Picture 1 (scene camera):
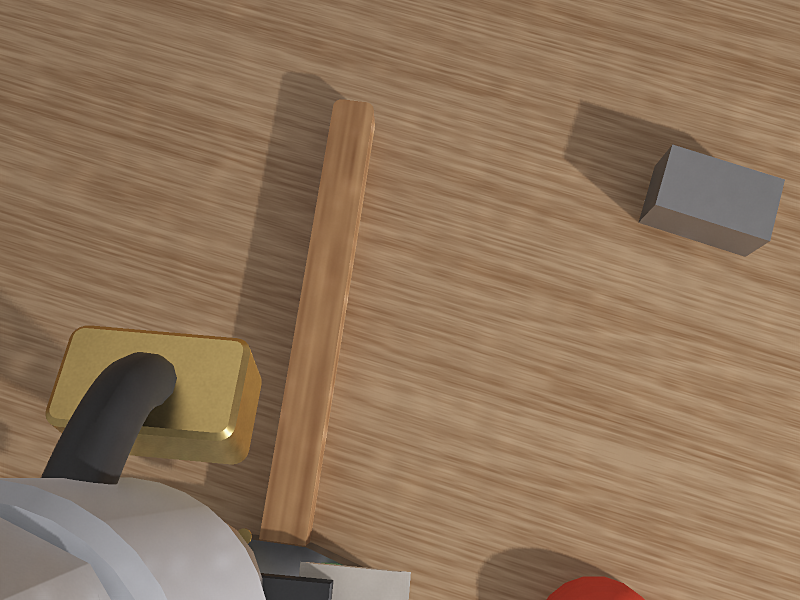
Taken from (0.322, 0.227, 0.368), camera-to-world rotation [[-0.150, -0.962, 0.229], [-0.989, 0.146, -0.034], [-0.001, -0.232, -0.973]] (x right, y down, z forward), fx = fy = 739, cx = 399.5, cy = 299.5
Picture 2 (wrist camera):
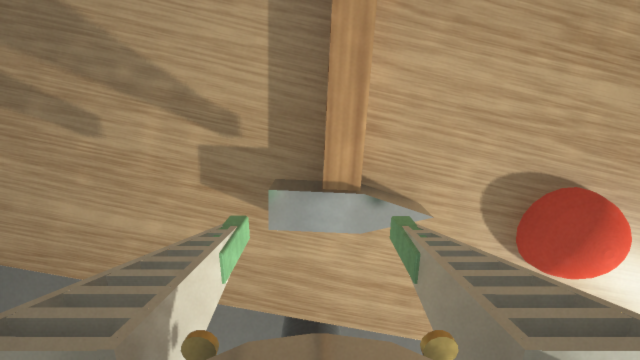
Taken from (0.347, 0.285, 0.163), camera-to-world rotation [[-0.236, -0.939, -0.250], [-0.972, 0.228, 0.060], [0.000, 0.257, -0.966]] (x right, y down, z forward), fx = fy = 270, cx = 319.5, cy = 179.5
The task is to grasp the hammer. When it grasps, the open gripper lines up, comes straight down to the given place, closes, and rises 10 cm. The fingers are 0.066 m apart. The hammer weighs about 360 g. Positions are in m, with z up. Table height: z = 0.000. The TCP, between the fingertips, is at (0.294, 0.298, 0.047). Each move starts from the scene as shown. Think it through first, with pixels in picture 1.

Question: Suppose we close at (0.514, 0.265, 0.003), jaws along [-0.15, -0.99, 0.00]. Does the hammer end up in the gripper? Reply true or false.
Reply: Open fingertips: (214, 122) and (337, 122)
Their height above the table: 0.003 m
Way in: a finger hits the hammer at (344, 100).
Answer: false

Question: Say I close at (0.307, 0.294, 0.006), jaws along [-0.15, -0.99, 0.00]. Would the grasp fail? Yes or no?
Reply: Open fingertips: (193, 530) and (334, 529)
Their height above the table: 0.006 m
Way in: clear.
The fingers overlap it by 0.017 m from their tips.
Width at the pads: 0.053 m
Once gripped, the pads press on it about 10° from head-on.
Weight: about 360 g
Center of mass: (280, 529), 0.015 m horizontally from the middle of where it's gripped
The pads can hold that.
Answer: No

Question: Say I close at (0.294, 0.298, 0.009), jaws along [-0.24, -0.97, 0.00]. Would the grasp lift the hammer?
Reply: Open fingertips: (185, 553) and (327, 566)
Their height above the table: 0.009 m
Way in: a finger hits the hammer at (327, 557).
Answer: No.

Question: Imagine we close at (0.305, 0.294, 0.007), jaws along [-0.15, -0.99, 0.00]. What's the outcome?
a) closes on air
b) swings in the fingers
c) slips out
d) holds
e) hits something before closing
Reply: Open fingertips: (192, 535) and (334, 534)
Their height above the table: 0.007 m
Way in: clear.
The fingers overlap it by 0.016 m from their tips.
Width at the pads: 0.058 m
Once gripped, the pads press on it about 10° from head-on.
Weight: about 360 g
Center of mass: (280, 529), 0.013 m horizontally from the middle of where it's gripped
The pads can hold that.
Answer: d

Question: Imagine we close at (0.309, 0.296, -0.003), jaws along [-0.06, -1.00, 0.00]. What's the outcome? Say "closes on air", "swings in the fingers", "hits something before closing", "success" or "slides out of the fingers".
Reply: Open fingertips: (193, 532) and (330, 518)
Their height above the table: -0.003 m
Way in: a finger hits the table at (345, 505).
Answer: hits something before closing
